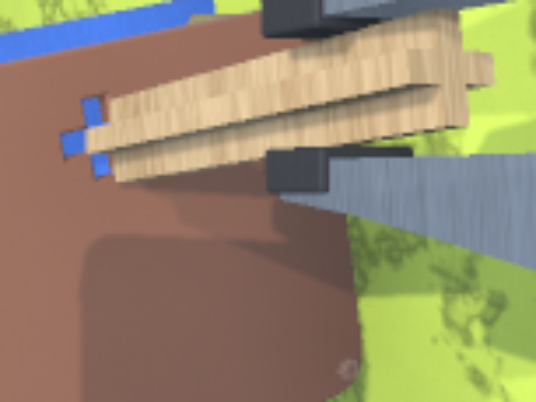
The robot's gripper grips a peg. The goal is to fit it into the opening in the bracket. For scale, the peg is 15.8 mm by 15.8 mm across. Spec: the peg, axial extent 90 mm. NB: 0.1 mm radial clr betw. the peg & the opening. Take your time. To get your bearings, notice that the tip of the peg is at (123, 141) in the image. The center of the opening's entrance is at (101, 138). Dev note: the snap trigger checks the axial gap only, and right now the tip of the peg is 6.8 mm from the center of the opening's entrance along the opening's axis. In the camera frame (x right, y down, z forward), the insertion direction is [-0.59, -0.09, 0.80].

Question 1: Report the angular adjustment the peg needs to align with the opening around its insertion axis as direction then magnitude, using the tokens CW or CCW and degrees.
CCW 12

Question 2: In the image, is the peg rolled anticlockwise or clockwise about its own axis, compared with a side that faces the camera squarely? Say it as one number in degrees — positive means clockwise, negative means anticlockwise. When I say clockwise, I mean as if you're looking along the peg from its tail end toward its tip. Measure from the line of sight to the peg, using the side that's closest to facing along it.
10

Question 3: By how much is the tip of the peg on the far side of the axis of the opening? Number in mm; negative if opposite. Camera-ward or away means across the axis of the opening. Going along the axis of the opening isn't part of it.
1

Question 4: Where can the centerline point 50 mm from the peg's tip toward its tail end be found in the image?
(277, 106)

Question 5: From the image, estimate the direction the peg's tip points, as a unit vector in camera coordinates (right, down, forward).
[-0.60, 0.12, 0.79]

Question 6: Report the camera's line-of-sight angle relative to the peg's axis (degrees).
30 deg

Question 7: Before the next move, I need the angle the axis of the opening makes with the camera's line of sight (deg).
28 deg

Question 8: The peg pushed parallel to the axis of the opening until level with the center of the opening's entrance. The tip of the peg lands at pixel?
(106, 137)
